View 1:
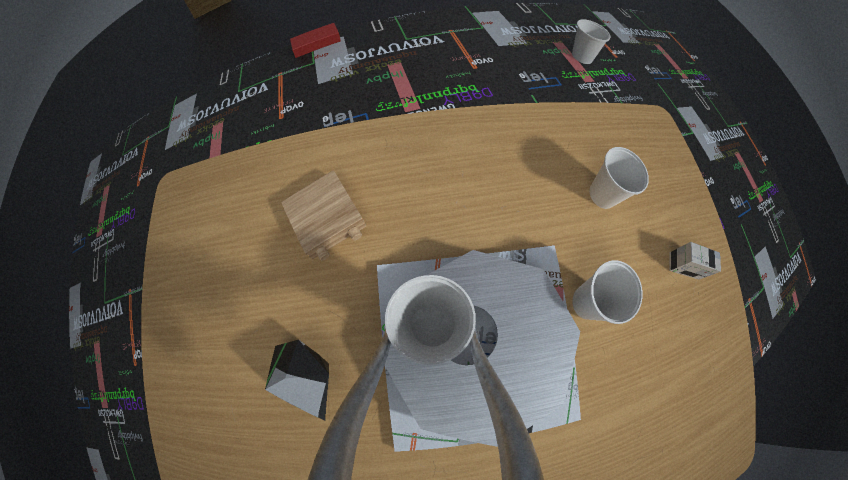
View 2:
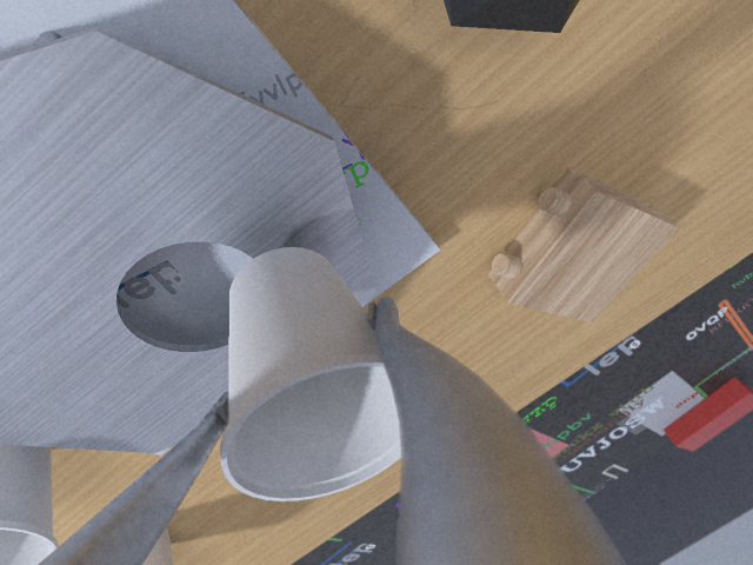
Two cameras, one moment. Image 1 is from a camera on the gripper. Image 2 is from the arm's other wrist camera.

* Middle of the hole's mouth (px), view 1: (467,335)
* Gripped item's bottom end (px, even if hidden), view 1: (432,325)
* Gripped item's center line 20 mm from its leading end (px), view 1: (431,323)
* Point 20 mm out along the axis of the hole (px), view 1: (471,333)
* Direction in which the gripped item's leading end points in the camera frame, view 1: [0.05, 0.33, 0.94]
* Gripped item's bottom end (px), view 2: (284,291)
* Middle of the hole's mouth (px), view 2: (197,301)
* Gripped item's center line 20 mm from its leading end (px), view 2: (303,347)
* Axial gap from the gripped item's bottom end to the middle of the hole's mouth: 8.7 mm
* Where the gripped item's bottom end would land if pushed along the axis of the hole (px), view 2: (278,270)
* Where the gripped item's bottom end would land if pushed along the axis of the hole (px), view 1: (432,326)
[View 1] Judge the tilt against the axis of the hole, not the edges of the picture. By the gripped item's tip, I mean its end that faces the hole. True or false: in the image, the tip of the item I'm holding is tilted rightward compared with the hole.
True
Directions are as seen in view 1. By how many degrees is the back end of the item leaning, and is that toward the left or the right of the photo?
2°, toward the left.
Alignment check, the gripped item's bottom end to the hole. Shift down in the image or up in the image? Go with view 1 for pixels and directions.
Down
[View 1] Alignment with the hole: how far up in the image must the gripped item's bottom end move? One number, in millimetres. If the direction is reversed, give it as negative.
-6.0
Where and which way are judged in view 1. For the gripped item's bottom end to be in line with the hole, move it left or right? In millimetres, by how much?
21.8 mm right
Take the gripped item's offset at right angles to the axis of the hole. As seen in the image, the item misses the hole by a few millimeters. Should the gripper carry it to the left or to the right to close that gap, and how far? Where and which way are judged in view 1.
To the right, 21.8 mm
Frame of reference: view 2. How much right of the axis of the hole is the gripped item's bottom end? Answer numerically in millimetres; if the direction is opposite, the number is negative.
21.8
